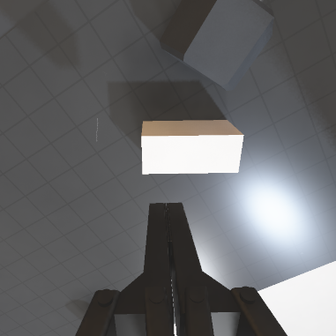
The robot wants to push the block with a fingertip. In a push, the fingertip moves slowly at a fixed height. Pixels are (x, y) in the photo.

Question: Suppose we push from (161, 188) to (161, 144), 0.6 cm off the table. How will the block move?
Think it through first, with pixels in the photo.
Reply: In the photo, it goes mostly up.
The center of mass is at (187, 145). Projected to the push's height, it's at (185, 139).
The push's line passes left of the center of mass.
Pushing up, left of the center of mass, turns it clockwise.
Answer: It slides, and turns clockwise by about 30° (seen from above).
